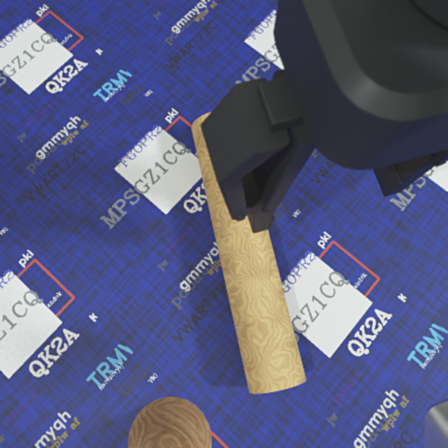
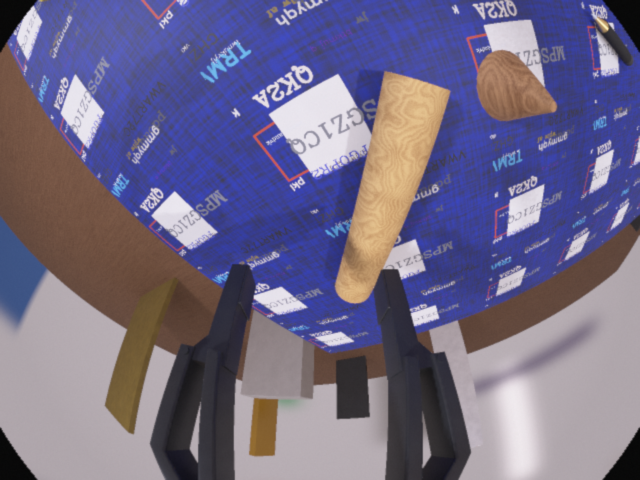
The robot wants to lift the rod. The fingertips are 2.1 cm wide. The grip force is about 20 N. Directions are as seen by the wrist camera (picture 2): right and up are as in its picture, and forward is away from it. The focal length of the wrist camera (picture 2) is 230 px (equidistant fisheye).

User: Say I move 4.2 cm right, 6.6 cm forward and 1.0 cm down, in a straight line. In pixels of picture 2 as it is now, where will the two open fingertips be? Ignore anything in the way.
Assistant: (323, 275) and (403, 276)

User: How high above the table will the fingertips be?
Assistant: 3.8 cm

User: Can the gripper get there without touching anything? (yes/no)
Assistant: yes

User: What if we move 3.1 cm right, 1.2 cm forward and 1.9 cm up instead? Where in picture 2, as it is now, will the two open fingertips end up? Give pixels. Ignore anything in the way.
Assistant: (306, 242) and (416, 246)

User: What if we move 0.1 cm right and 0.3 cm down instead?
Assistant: (254, 280) and (378, 284)

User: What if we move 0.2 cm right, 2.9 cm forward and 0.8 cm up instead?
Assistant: (266, 258) and (369, 261)

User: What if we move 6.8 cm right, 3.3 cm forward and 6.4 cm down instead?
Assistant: (357, 350) and (439, 343)
